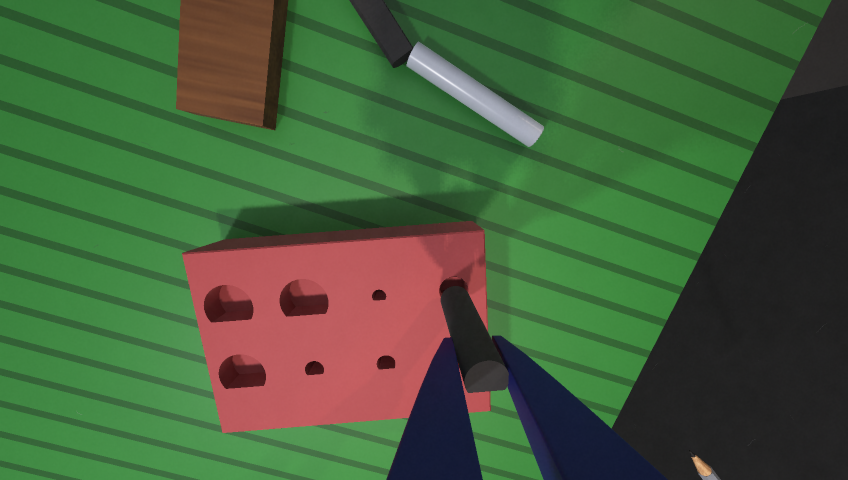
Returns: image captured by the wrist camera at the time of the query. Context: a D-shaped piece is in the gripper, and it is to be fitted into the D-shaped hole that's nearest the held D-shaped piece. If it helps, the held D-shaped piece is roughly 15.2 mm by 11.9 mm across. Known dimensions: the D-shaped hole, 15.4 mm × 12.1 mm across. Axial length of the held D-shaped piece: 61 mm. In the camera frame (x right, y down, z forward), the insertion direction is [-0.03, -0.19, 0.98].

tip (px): (455, 299)
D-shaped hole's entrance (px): (453, 290)
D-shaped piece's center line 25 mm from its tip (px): (464, 324)
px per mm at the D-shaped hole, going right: 1.8
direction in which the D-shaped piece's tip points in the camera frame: [-0.08, -0.26, 0.96]
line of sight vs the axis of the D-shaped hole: 21°
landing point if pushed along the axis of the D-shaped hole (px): (453, 294)
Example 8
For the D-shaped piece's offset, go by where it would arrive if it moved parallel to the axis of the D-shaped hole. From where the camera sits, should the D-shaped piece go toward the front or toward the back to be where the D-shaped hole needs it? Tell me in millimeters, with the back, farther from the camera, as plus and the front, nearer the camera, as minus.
-1.8 mm
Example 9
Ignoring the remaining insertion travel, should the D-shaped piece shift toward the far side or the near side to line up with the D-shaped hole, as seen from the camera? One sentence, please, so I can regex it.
It should shift toward the near side.
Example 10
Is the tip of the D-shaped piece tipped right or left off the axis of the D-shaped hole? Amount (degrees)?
2° left
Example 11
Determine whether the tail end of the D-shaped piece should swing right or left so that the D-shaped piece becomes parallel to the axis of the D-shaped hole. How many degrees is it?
2° left
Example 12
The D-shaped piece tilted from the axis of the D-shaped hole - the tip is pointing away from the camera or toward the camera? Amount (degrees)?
5° toward
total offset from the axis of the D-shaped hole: 1.9 mm
